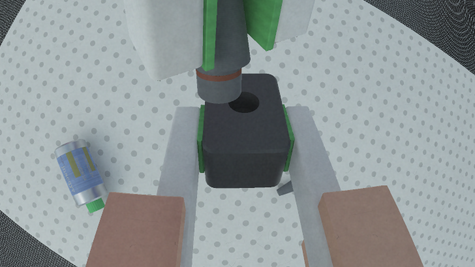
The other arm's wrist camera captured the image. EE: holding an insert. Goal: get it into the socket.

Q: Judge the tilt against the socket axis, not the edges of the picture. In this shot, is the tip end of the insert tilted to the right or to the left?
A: It's tilted to the right.
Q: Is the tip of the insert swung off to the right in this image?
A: Yes.
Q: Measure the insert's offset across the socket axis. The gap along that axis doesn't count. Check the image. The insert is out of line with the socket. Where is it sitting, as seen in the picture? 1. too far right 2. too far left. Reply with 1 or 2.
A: 2
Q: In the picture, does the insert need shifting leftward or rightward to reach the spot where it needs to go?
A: It needs shifting rightward.
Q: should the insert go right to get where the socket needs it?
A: yes
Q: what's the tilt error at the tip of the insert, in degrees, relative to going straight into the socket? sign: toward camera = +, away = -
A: +11°
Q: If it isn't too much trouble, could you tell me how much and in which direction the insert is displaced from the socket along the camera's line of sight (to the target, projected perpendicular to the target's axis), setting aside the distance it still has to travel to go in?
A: 28.8 mm toward the camera
